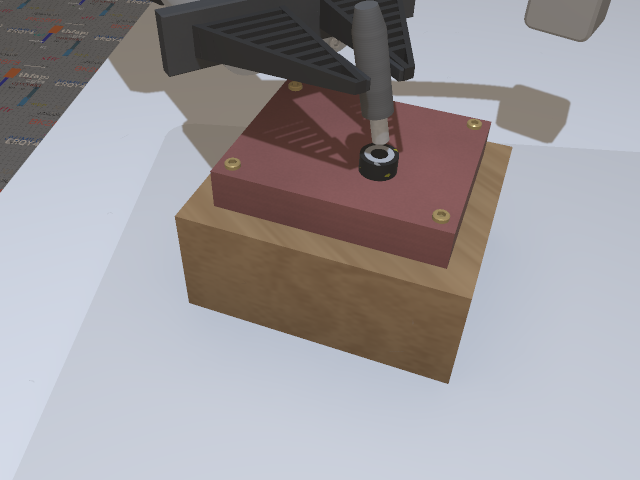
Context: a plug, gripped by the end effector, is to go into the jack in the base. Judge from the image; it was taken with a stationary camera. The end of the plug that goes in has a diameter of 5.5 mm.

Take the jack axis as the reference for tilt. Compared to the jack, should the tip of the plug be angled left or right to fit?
Left.
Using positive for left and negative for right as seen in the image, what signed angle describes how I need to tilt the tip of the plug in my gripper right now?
10.5°
